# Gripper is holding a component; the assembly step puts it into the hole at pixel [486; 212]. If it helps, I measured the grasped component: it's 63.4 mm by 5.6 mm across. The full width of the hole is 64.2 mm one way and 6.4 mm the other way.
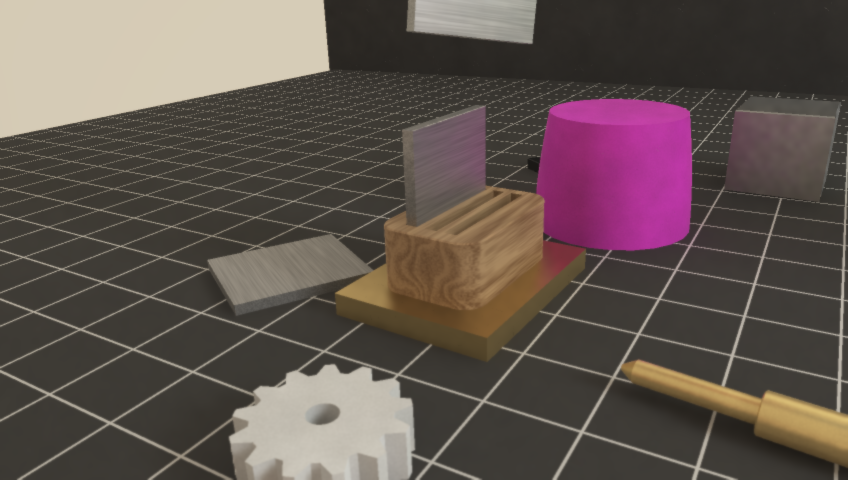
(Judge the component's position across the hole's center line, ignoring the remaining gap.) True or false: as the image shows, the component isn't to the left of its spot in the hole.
False

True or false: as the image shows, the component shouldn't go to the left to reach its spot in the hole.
True

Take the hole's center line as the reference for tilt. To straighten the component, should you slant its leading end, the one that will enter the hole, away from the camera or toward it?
away

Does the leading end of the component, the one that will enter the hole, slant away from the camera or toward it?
toward

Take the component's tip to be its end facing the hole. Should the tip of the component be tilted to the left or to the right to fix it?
The tip should be tilted to the right.

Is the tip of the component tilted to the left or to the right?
The tip is tilted to the left.

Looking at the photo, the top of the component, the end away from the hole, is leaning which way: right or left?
right
